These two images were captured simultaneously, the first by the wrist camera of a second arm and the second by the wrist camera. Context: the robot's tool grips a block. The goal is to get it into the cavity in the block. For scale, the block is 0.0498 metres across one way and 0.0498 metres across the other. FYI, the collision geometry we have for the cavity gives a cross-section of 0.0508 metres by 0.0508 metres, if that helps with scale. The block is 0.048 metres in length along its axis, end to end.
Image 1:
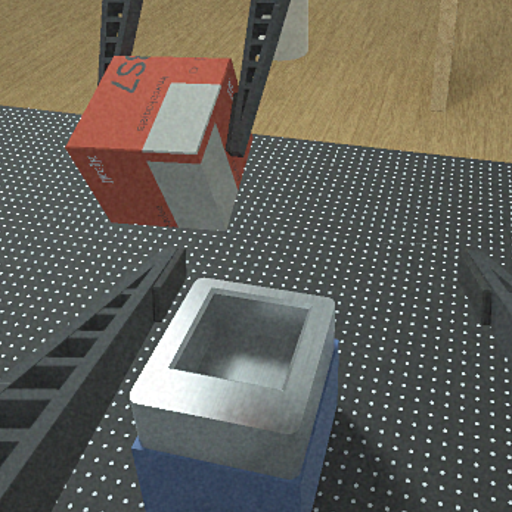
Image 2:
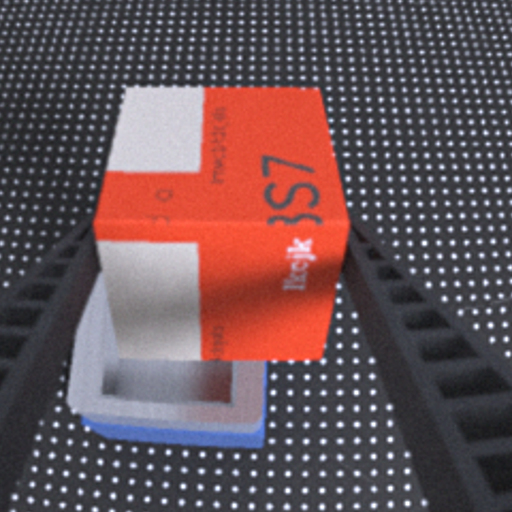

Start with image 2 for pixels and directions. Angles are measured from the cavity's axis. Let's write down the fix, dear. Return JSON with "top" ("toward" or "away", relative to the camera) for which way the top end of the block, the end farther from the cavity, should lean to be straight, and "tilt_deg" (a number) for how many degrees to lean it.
{"top": "toward", "tilt_deg": 18}
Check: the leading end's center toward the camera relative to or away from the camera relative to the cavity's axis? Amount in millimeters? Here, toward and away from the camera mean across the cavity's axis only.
toward, 14.9 mm
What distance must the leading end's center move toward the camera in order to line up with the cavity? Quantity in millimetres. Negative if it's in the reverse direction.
-14.9
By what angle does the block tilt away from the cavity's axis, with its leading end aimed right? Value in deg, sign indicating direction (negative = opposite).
-9
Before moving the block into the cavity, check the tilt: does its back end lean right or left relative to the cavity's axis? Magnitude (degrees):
right, 9°
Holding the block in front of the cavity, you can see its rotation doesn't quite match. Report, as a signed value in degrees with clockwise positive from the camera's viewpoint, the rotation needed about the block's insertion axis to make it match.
+3 degrees
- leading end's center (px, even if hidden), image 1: (185, 179)
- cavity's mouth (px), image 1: (244, 334)
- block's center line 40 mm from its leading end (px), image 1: (158, 115)
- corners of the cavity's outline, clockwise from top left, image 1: (213, 290), (308, 306), (281, 386), (173, 365)
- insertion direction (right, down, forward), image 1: [0.00, 0.87, 0.50]
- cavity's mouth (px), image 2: (169, 336)
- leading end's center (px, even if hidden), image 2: (221, 286)
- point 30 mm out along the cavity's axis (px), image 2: (159, 314)
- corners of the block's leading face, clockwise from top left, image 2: (140, 223), (302, 224), (318, 359), (122, 357)
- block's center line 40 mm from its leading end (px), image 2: (221, 174)
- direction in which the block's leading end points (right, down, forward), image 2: [0.00, 0.83, 0.56]
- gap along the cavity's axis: 80.2 mm
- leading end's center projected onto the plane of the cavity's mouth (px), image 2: (230, 355)
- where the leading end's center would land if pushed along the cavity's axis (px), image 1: (201, 315)
